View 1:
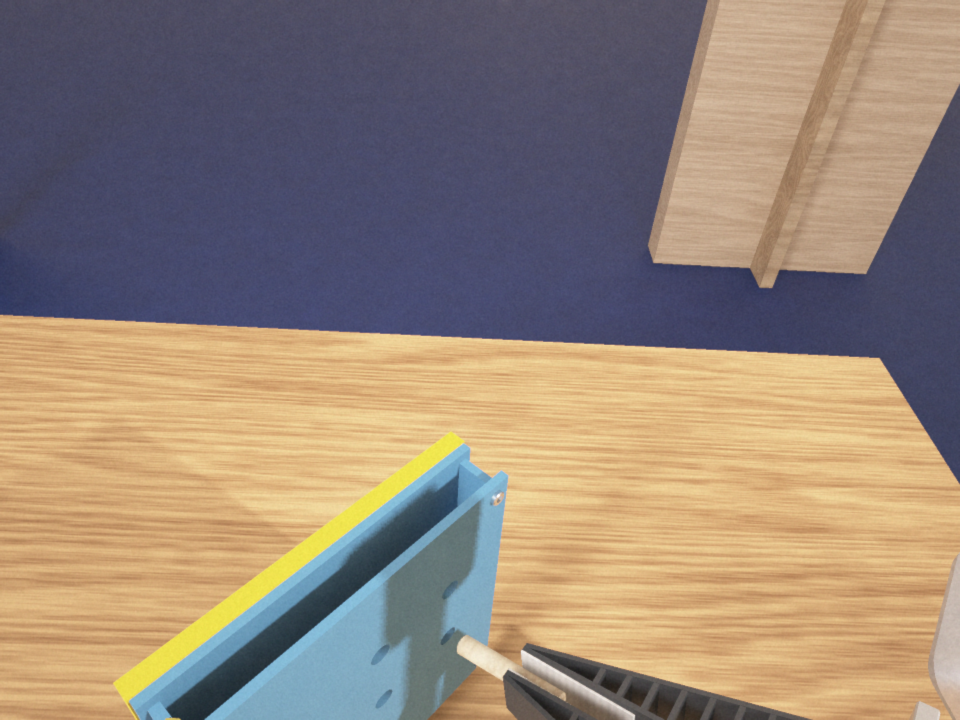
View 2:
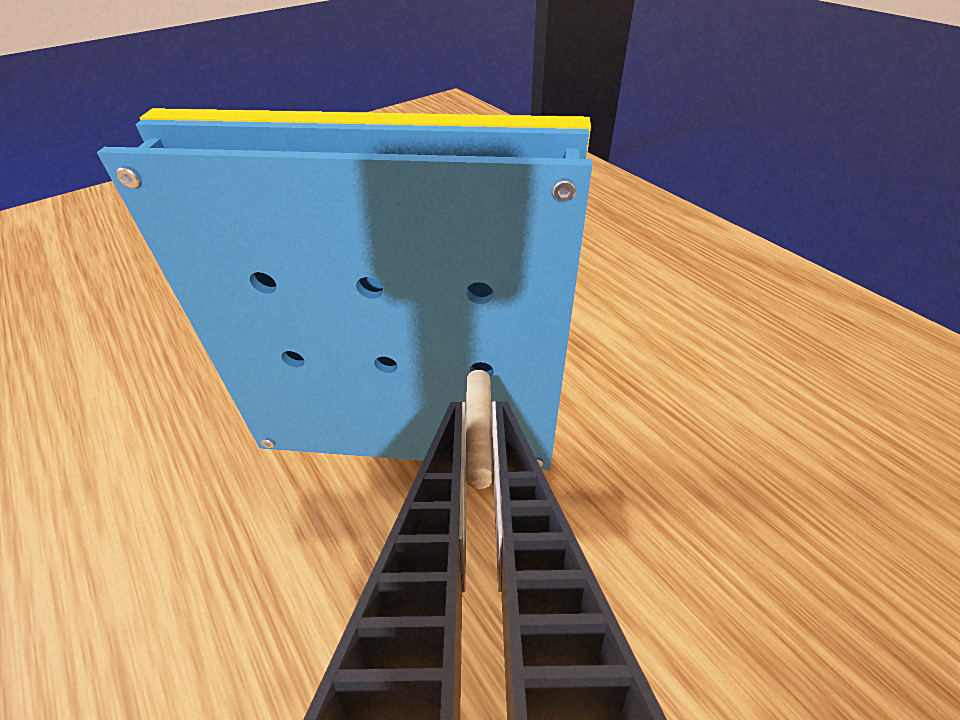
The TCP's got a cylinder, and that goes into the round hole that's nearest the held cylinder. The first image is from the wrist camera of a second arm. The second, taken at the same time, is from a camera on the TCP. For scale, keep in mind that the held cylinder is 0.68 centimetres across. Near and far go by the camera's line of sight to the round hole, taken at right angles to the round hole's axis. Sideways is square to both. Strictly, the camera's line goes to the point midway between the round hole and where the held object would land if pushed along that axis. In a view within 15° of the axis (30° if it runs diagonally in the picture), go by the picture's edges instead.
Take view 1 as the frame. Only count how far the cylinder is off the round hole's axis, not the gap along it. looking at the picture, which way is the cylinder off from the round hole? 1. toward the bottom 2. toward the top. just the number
2

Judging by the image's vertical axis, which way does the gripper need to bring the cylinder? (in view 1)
Down

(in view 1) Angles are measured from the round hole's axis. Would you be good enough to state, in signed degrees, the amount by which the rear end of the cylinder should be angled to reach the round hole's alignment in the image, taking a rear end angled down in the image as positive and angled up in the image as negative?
+10°

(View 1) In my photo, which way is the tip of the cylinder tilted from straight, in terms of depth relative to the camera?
Away from the camera

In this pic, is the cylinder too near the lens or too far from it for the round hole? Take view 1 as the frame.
Too near
